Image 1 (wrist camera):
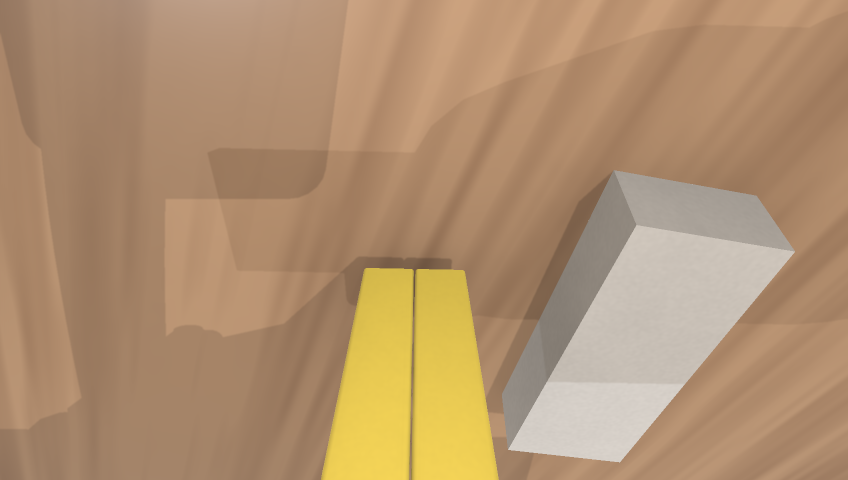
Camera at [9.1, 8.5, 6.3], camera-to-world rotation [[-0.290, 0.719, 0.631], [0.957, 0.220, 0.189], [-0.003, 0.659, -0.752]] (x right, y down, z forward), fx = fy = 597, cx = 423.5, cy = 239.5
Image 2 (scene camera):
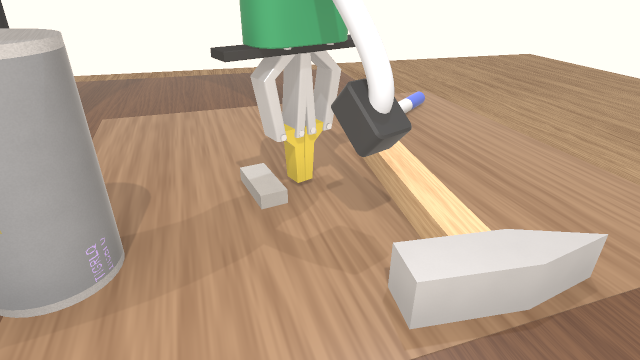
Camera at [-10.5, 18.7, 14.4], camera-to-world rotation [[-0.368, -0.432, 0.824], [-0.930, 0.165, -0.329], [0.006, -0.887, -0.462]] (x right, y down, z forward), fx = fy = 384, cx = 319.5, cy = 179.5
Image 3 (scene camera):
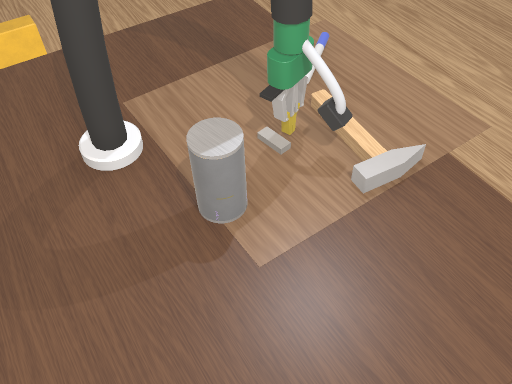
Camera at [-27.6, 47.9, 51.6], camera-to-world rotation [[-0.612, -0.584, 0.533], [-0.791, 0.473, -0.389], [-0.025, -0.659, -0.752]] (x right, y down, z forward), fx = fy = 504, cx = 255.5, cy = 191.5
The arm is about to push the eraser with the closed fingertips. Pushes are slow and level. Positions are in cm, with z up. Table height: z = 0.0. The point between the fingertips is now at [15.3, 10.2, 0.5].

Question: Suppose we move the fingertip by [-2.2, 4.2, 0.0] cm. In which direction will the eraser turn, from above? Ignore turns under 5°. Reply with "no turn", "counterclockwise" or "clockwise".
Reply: clockwise
